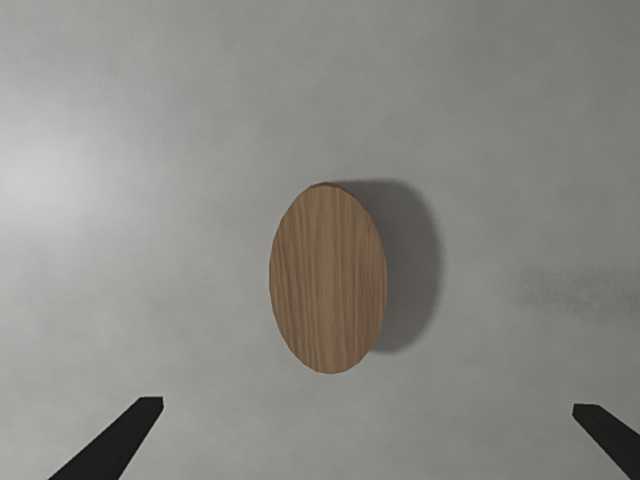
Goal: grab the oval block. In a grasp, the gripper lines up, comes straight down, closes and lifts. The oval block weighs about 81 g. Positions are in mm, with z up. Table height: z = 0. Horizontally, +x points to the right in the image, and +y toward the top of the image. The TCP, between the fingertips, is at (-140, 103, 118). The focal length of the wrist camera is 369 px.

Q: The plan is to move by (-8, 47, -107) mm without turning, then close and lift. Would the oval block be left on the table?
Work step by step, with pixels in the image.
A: Open fingertips: (228, 188) and (435, 189)
Their height above the table: 11 mm
Way in: clear.
The fingers overlap it by 19 mm from their tips.
They only catch its edge, so the first finger pushes it aside.
Answer: Yes.

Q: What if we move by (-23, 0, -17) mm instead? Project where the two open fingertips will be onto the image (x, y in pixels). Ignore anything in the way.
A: (113, 366) and (460, 371)

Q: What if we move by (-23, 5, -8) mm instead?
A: (93, 368) and (471, 373)

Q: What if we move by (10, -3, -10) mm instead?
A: (212, 390) and (583, 396)

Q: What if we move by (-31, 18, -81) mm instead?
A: (170, 256) and (399, 258)

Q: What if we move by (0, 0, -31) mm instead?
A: (202, 344) and (513, 349)

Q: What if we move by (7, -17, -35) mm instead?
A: (227, 381) and (523, 385)

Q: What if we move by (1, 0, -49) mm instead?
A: (219, 321) and (493, 325)

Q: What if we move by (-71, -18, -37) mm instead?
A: (26, 379) and (308, 383)
